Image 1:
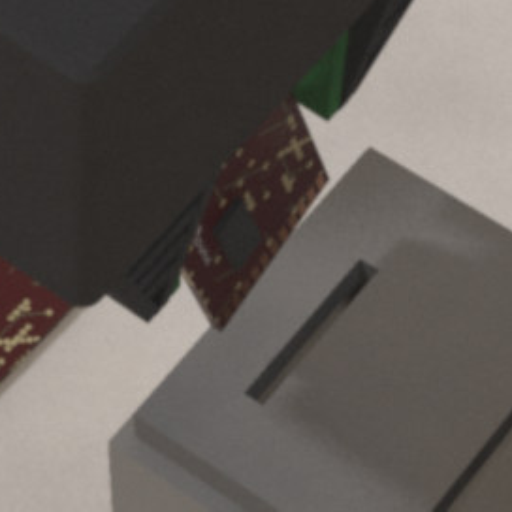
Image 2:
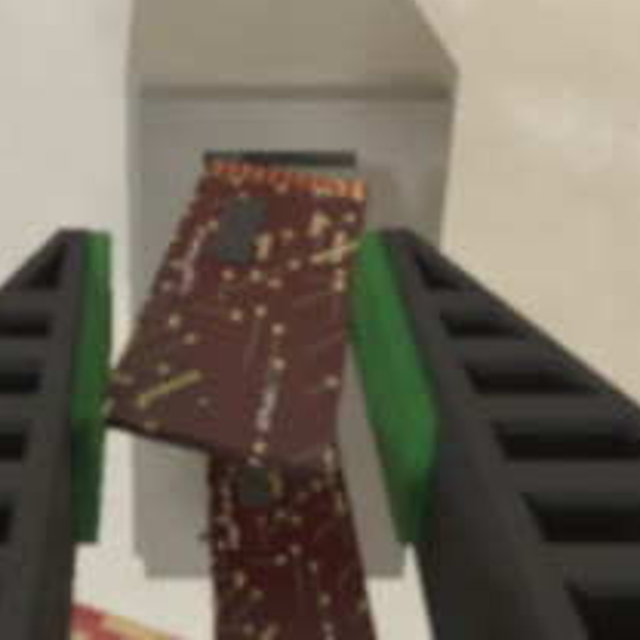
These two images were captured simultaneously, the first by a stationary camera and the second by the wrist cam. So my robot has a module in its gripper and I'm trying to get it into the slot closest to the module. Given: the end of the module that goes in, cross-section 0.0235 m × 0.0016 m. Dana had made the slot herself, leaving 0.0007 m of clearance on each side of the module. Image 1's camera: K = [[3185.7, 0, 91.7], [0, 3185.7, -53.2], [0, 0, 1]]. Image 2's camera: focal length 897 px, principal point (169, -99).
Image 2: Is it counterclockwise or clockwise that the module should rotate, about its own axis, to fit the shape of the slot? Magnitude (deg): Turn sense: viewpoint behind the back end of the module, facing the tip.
0.0°
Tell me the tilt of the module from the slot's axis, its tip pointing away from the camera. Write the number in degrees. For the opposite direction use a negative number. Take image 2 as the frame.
5.1
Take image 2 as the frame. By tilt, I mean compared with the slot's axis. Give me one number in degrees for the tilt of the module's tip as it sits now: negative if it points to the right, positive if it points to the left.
-15.6°
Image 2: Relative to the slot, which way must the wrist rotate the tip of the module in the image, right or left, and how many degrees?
Left, 15.6 degrees
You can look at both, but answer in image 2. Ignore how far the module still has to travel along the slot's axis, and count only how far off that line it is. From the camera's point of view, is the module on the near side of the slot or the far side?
The near side.
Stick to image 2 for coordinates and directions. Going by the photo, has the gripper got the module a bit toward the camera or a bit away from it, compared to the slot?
A bit toward the camera, 6.0 mm.
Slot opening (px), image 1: (312, 330)
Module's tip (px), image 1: (271, 252)
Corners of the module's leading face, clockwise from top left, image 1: (319, 173), (330, 179), (221, 333), (211, 326)
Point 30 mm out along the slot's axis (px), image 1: (317, 193)
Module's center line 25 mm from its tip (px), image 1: (232, 175)
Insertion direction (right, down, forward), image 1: [0.03, 0.63, 0.78]
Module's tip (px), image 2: (286, 175)
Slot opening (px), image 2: (280, 159)
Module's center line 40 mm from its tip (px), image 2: (226, 382)
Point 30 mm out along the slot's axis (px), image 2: (307, 291)
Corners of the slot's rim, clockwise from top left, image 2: (203, 151), (357, 151), (355, 167), (203, 167)
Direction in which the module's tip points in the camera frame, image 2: [0.28, -0.26, 0.92]
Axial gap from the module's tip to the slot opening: 13.1 mm
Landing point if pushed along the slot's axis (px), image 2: (276, 127)
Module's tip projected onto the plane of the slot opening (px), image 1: (270, 310)
